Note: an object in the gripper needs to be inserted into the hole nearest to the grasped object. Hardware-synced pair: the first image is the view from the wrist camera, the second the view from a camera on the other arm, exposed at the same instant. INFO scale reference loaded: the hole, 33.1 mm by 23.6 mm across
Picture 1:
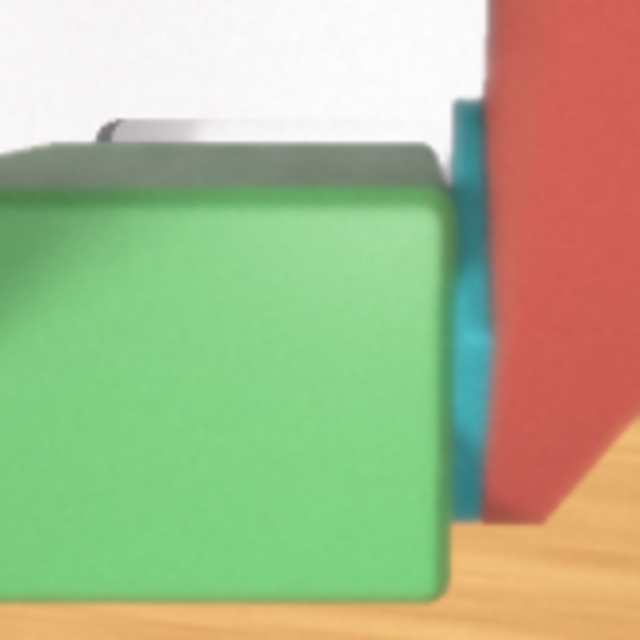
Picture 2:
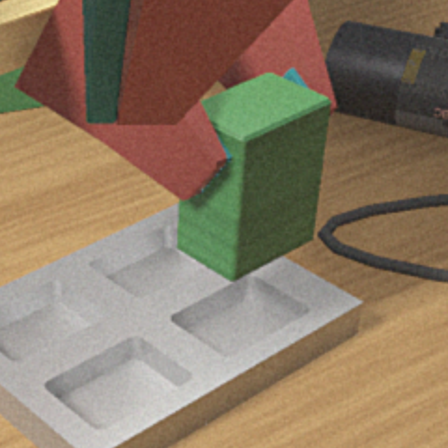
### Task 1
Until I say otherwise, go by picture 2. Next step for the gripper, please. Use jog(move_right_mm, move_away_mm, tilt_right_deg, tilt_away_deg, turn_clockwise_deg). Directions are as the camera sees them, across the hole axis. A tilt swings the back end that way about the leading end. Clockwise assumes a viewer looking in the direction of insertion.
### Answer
jog(0.3, -0.3, 0, 0, 0)
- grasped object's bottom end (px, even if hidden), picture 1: (248, 287)
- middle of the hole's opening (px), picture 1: (275, 254)
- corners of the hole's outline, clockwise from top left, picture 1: (90, 119), (447, 119), (443, 377), (120, 377)
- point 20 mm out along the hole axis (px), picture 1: (252, 288)
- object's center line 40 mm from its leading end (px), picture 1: (156, 410)
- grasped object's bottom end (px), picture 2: (244, 245)
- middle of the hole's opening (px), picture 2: (239, 314)
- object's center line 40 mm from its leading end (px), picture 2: (256, 108)
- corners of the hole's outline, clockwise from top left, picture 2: (166, 317), (250, 273), (313, 310), (227, 359)
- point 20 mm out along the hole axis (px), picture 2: (245, 254)
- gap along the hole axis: 23 mm
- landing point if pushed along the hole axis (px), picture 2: (238, 313)
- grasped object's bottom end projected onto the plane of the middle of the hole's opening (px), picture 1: (275, 250)
